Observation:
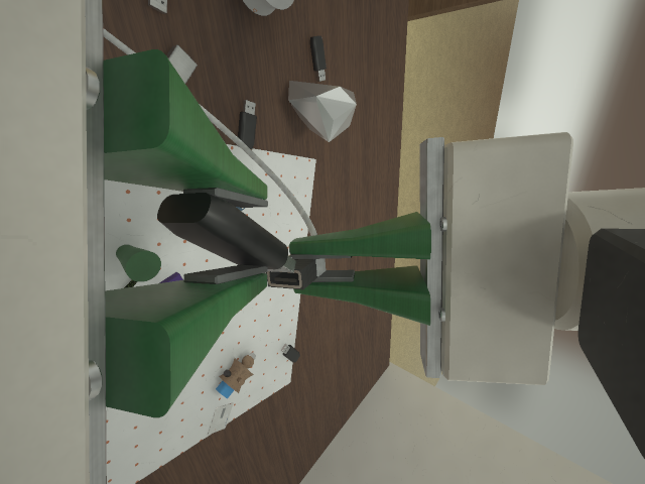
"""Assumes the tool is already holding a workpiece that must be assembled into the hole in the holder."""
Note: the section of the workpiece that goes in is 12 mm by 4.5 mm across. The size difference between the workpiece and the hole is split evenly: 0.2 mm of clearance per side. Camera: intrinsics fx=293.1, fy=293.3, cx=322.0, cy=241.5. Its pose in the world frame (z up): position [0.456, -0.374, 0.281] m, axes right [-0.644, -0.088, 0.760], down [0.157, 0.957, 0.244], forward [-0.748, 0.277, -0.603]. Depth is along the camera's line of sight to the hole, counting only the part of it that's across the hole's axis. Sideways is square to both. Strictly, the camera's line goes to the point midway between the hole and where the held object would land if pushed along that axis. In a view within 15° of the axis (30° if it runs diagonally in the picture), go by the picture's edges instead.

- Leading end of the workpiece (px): (280, 266)
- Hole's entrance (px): (284, 278)
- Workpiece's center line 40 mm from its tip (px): (204, 220)
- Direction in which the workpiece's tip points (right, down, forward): [0.35, 0.35, 0.87]
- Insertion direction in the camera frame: [0.38, -0.23, 0.90]
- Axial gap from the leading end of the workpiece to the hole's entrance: 1.7 mm
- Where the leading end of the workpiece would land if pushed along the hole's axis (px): (283, 264)
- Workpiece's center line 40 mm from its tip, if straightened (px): (197, 315)
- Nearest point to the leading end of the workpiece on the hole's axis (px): (281, 280)
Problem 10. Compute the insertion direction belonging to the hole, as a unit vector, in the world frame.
[-0.95, 0.00, -0.31]
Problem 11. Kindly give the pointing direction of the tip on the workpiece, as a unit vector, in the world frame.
[-0.82, 0.55, -0.18]
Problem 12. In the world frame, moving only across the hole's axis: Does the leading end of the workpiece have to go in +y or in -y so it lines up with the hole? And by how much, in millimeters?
+y, 5.4 mm
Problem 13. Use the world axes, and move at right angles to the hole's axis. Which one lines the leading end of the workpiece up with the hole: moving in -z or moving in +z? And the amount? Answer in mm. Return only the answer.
+z, 0.8 mm
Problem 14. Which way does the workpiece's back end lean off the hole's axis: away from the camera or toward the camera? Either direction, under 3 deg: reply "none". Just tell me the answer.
Toward
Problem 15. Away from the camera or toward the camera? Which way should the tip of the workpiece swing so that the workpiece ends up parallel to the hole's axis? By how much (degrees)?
Toward, 19 deg
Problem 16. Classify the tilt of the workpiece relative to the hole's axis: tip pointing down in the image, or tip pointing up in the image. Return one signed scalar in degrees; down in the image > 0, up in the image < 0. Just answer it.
28
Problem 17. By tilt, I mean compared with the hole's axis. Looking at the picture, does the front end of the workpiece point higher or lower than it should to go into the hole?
lower
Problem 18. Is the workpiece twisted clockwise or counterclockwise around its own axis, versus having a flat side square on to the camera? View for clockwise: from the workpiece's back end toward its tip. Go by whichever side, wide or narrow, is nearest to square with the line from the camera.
Counterclockwise
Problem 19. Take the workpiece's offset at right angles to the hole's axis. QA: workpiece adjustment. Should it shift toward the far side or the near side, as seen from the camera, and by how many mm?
Far side, 2.9 mm
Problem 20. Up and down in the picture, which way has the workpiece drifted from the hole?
Up
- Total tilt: 34 deg
